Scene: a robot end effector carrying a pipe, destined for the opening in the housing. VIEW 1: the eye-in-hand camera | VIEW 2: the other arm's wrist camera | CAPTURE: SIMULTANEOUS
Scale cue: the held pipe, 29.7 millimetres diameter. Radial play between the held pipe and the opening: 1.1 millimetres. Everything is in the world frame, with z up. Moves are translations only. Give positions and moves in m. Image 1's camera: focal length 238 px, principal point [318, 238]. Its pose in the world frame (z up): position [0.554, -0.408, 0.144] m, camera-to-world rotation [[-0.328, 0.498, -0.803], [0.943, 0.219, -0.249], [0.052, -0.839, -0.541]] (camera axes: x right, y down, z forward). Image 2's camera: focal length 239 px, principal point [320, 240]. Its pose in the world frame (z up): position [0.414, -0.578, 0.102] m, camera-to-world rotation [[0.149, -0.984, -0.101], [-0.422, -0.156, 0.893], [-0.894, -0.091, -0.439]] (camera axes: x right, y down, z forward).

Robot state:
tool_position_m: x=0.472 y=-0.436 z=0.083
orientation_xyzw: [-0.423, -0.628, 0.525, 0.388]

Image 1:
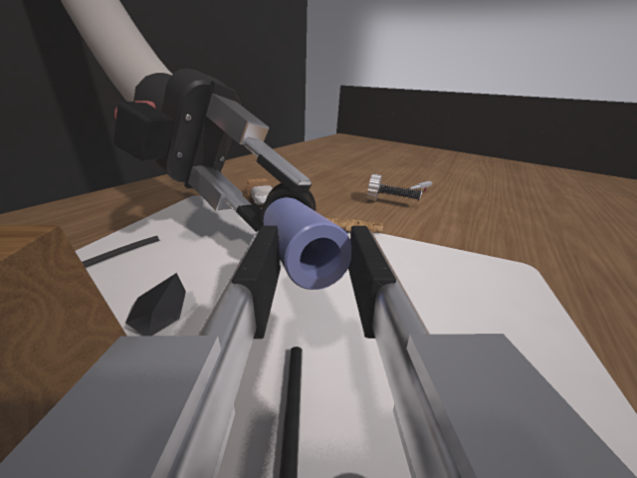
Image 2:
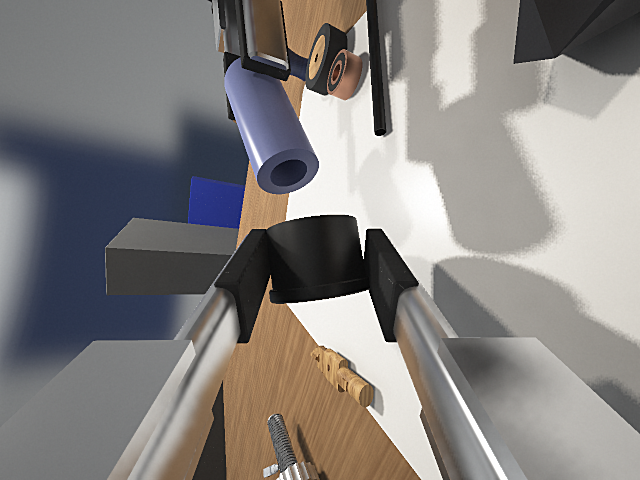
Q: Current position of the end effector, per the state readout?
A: x=0.472 y=-0.436 z=0.083

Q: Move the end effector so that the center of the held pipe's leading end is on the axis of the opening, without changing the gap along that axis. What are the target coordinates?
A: x=0.474 y=-0.438 z=0.076
